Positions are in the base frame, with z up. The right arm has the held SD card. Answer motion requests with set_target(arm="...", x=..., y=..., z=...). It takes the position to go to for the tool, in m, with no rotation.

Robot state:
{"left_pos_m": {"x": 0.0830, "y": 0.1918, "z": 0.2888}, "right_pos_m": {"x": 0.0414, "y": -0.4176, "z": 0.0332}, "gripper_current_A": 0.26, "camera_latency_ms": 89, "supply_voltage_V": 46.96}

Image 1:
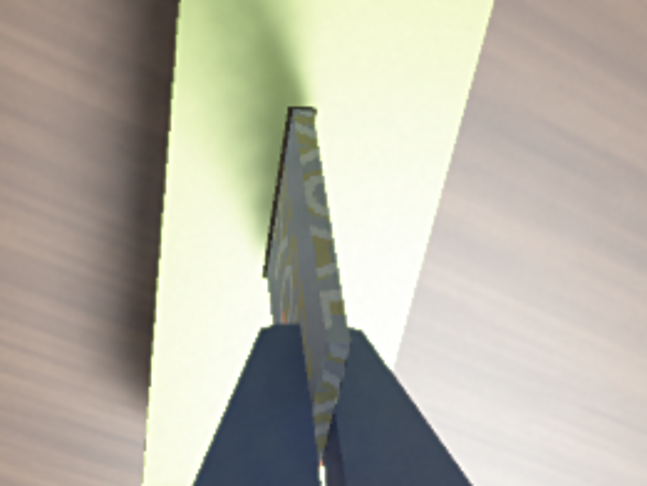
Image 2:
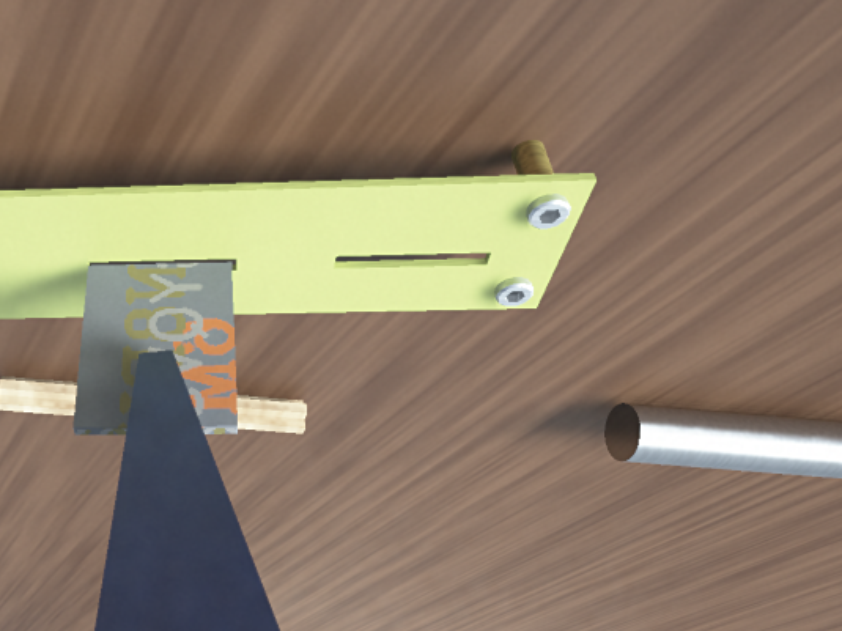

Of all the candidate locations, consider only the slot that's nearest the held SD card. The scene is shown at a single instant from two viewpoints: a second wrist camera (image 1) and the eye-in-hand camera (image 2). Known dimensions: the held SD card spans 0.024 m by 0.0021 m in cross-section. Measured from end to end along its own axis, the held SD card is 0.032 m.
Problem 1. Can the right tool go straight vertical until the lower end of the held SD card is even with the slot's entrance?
set_target(arm="right", x=0.0414, y=-0.4176, z=0.0330)
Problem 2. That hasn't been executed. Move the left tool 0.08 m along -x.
set_target(arm="left", x=0.0030, y=0.1918, z=0.2888)
